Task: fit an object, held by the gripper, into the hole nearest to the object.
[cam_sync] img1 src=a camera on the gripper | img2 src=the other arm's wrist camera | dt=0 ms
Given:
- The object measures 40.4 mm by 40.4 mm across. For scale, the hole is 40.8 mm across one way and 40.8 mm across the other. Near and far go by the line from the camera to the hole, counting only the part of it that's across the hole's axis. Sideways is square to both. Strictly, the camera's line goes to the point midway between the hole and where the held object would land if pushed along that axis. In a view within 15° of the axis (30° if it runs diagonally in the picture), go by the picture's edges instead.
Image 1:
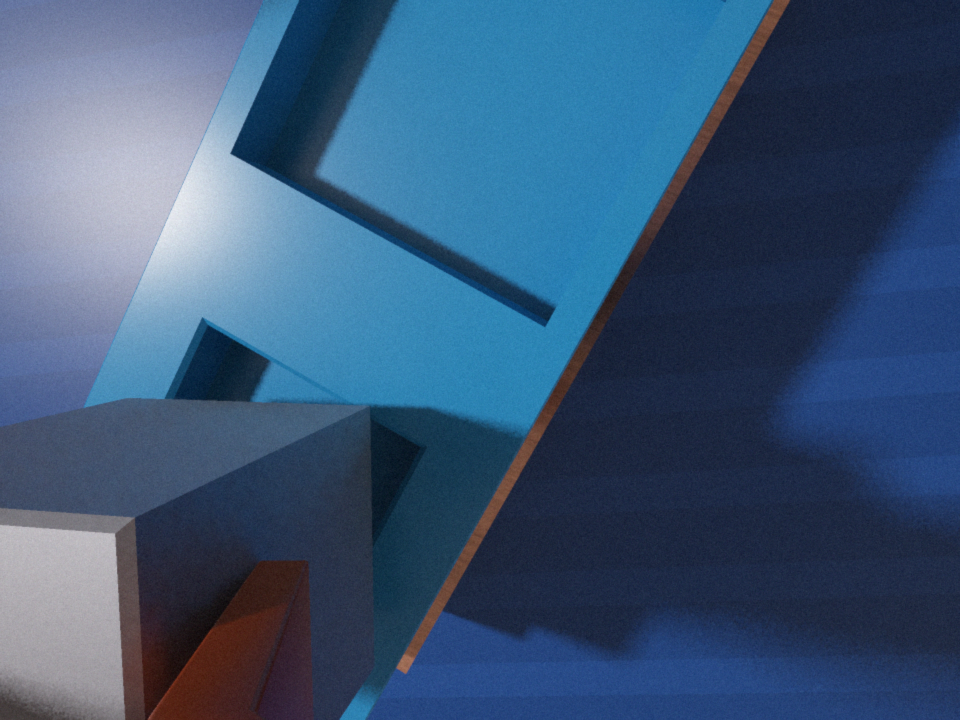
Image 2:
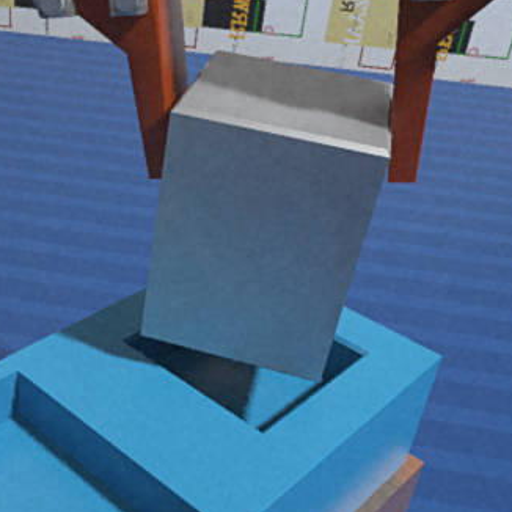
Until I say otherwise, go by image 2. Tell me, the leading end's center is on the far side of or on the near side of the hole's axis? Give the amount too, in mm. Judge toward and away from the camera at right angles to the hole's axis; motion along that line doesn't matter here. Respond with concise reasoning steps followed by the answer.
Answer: Image 2: leading end at [243, 311], hole at [246, 346]
Image 1: leading end at [252, 527], hole at [257, 491]
Let g be the gap along the axis, d the offset away from image 2's camera, and s the offset to the right in image 2
s ≈ -2.0 mm
In image 2 it looks 8.1 mm out along the axis: 0.81 g + 0.59 d = 8.1
In image 1 it looks 4.3 mm across the axis (down is positive): 0.88 d - 0.48 s = 4.3
Solving: g = 7.2 mm, d = 3.8 mm
Answer: far side, 3.8 mm
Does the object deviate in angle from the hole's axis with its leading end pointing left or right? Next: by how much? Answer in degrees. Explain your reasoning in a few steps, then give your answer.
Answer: Leading end at [243, 311]
50 mm back along its center line: [287, 115]
If it were straight, that would be at [275, 112]
The difference has a component of 11.9 px right
At about 4.92 px/mm, that's 11.9 / 4.92 = 2.4 mm
Its back end leans asin(2.4 / 50) = 3° that way, so its leading end points left
Answer: left, 3°
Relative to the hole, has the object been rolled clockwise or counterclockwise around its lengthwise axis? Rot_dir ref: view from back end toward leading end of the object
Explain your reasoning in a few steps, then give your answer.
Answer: Across its leading end, its midline runs from [167, 292] to [322, 332]
Matched to the hole, that would run from [184, 276] to [308, 352]
So it's rolled about 29° counterclockwise
Answer: counterclockwise
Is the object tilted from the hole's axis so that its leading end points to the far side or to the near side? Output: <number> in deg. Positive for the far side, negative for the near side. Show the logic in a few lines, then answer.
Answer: If it were straight, the object would be seen about 56° from end-on
It's seen about 56° from end-on
Its back end leans 56 - 56 = 0°
Answer: 0
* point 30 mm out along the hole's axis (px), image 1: [151, 559]
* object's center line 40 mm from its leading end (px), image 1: [58, 653]
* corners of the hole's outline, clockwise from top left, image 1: [204, 325], [419, 448], [309, 652], [109, 530]
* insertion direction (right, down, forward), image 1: [0.15, -0.11, 0.98]
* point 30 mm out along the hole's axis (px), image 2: [264, 238]
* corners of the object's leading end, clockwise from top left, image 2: [185, 254], [329, 290], [314, 381], [145, 336]
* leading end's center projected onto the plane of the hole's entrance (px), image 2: [239, 336]
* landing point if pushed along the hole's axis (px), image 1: [271, 513]
